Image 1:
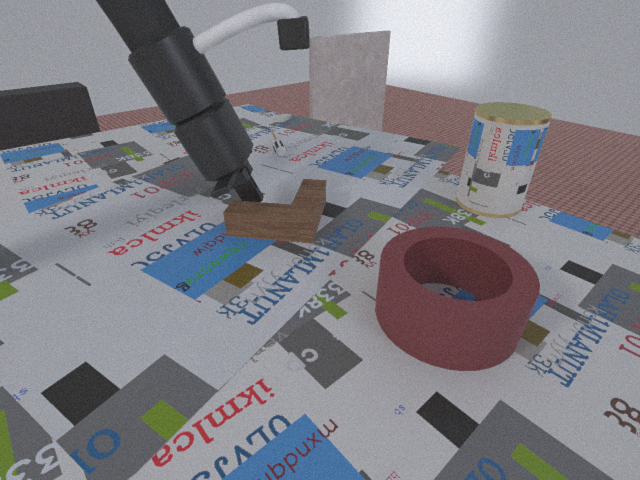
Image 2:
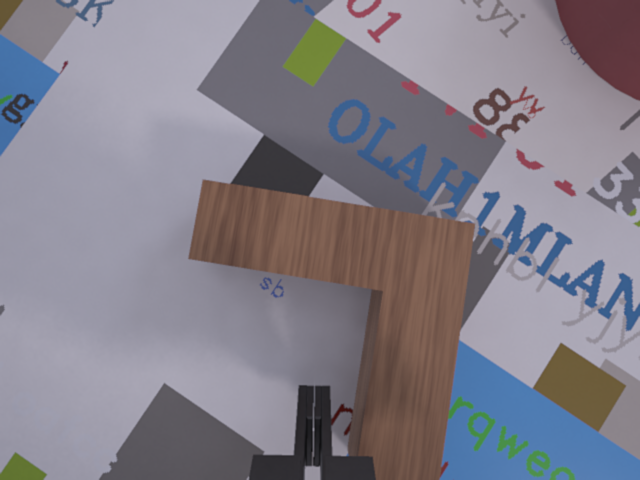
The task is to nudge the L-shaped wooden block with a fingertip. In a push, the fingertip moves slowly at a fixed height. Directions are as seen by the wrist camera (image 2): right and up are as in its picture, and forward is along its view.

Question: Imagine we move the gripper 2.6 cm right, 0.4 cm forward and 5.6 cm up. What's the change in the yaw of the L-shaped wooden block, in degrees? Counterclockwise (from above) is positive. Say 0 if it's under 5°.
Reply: 0
